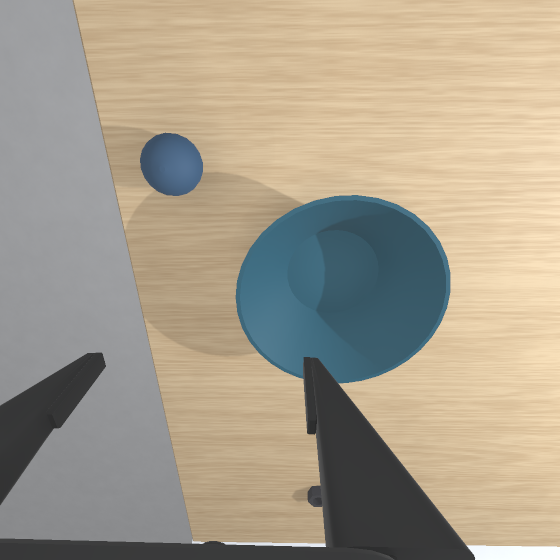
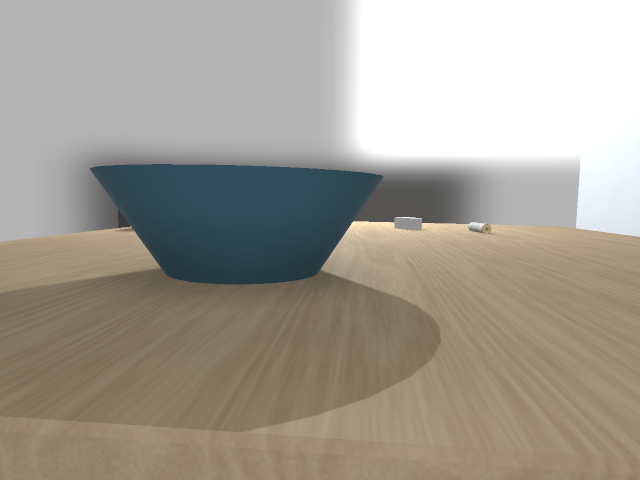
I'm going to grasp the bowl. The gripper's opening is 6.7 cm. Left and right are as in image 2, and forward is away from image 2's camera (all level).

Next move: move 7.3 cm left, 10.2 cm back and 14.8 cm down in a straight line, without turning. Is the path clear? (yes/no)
yes
